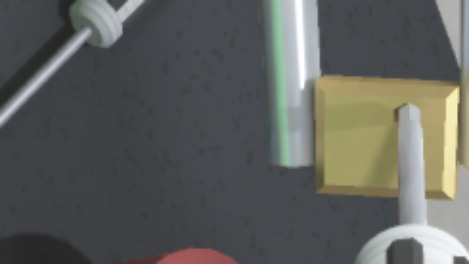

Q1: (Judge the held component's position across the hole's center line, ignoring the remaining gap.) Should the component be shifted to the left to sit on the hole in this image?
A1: Yes
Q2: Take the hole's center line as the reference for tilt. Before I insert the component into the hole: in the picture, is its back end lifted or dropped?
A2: Dropped
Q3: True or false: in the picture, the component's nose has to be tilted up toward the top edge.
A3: False
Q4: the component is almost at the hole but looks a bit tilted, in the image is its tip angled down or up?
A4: its tip is angled up.
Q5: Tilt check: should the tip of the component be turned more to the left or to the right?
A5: right
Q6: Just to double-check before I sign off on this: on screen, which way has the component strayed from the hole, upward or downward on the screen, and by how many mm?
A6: Upward, 0.9 mm
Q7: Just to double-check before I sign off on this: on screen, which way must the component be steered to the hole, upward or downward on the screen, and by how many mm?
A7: Downward, 0.9 mm
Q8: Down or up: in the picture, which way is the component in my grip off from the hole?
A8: up
